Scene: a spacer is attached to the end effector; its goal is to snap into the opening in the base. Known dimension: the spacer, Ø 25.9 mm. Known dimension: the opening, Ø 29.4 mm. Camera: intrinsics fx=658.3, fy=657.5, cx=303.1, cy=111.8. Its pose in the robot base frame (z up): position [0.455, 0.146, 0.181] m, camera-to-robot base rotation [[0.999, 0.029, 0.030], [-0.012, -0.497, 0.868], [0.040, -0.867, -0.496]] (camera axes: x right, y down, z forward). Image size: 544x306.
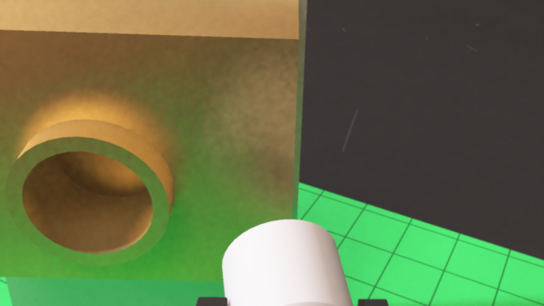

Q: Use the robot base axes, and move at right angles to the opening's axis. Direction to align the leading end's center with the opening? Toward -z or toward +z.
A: +z
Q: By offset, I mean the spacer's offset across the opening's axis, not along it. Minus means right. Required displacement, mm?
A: 44.7 mm
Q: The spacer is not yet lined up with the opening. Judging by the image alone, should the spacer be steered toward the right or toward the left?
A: Toward the left
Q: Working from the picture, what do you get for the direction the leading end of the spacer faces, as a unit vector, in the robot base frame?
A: [-0.17, 0.98, 0.13]
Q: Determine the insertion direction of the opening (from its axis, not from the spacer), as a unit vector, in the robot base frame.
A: [0.00, 1.00, 0.00]
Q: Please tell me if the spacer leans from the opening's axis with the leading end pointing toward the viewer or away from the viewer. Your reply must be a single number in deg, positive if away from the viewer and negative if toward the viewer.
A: -5
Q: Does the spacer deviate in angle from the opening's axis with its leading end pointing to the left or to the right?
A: left
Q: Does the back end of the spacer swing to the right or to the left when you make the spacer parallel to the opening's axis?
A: left
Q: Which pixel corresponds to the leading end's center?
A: [280, 259]
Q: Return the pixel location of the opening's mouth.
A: [88, 205]
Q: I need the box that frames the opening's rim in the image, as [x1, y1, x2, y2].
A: [22, 151, 152, 253]
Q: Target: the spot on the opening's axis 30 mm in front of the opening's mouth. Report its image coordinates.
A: [44, 303]
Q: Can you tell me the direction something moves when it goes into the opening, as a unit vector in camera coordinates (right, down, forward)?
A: [-0.01, -0.50, 0.87]
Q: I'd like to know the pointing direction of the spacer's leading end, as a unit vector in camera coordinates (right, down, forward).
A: [-0.17, -0.61, 0.78]
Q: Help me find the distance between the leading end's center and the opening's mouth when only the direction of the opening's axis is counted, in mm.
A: 9.1
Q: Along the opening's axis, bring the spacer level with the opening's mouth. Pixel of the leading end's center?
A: [281, 233]
